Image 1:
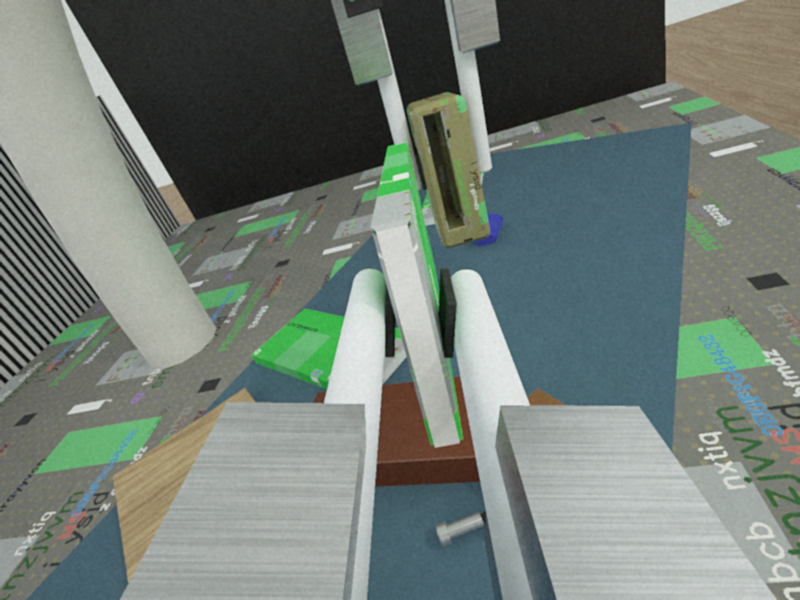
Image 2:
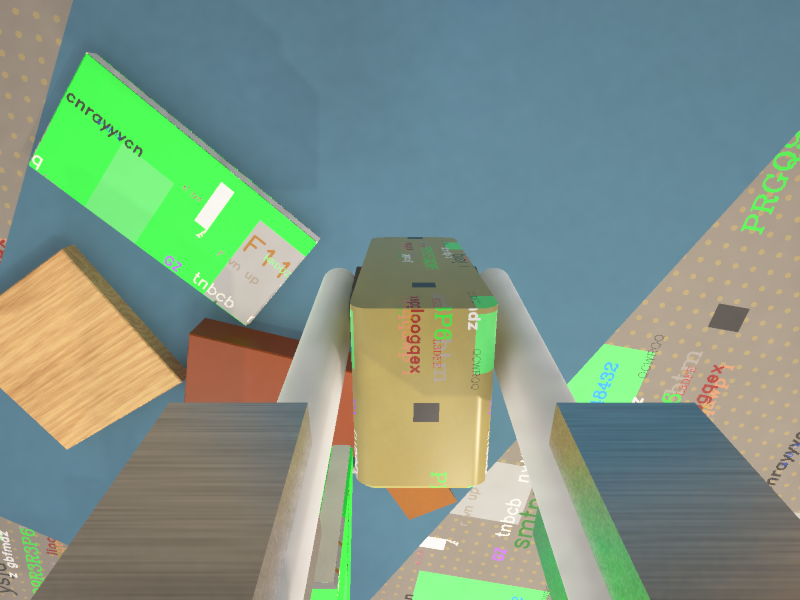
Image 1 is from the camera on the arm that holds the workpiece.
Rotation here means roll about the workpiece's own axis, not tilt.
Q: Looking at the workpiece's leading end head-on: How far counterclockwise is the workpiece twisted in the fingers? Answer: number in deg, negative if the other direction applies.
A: -14

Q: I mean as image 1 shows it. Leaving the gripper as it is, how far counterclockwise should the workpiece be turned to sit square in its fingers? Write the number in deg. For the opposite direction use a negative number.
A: -14

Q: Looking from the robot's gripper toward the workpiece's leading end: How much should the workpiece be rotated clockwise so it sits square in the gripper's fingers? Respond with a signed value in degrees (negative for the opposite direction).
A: +14
